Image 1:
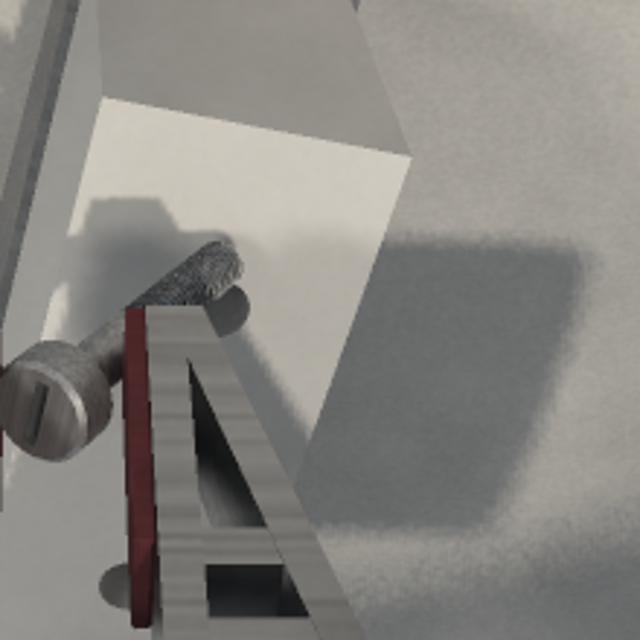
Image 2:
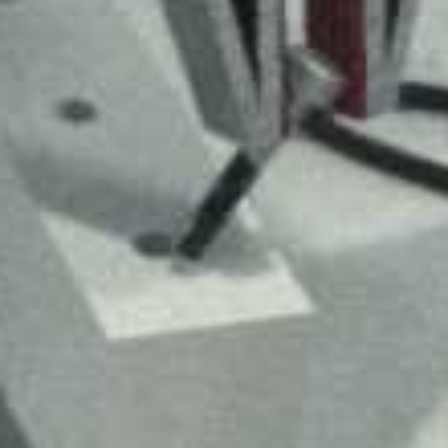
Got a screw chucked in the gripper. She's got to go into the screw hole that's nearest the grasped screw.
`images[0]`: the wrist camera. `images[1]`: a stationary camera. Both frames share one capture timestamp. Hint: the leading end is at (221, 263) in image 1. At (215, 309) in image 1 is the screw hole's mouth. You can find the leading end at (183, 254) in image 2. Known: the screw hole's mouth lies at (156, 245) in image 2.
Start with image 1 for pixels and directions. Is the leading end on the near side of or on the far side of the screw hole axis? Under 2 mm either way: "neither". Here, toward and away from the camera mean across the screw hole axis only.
near side
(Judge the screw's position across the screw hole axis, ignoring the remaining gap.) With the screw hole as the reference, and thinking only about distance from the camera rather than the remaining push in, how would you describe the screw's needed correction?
Further from the camera
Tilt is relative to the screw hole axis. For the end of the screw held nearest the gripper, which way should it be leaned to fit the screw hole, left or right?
right
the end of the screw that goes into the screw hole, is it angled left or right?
right
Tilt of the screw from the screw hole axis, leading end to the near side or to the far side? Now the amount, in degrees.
far side, 11 degrees
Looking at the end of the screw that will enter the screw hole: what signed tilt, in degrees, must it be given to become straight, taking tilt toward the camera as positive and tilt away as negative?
11°
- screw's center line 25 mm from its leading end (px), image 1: (52, 400)
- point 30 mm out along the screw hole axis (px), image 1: (252, 554)
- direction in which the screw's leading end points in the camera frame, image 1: [0.54, -0.35, 0.76]
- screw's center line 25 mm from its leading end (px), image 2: (309, 75)
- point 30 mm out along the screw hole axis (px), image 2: (176, 15)
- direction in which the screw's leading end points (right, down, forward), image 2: [-0.54, 0.74, 0.40]
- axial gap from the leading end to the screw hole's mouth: 0.0022 m
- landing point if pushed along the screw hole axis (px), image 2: (182, 270)
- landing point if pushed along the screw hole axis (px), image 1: (219, 248)
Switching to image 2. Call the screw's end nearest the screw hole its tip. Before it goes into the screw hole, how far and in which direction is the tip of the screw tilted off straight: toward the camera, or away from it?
16° toward the camera
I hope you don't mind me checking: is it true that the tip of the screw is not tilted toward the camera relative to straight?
No
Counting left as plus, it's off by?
-3.2 mm
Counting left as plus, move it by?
3.2 mm
